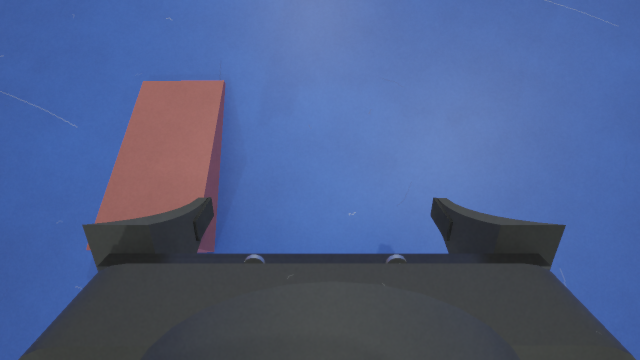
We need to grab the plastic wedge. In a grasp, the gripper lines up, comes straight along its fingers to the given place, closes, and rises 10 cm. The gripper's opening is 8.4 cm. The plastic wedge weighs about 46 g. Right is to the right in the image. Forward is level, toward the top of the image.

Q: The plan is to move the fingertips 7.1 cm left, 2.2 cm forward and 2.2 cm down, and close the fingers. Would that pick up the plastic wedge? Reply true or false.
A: true

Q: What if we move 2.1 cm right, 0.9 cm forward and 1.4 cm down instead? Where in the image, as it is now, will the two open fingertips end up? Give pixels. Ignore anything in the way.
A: [272, 191] and [466, 192]

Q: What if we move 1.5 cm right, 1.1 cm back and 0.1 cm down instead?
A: [252, 234] and [473, 234]

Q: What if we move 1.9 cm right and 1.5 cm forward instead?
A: [264, 170] and [475, 170]
